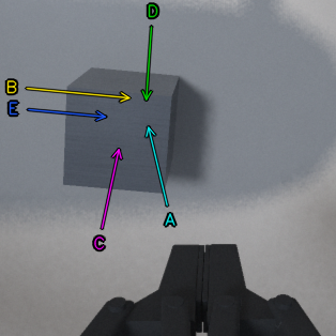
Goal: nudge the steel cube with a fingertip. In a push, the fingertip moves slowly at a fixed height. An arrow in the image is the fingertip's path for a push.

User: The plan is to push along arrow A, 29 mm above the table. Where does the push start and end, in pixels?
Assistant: From (167, 205) to (148, 127)

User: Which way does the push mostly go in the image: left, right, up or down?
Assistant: up

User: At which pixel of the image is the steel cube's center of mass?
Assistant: (125, 126)

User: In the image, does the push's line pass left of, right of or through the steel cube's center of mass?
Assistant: Right of it

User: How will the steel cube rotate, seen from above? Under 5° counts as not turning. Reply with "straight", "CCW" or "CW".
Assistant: CCW
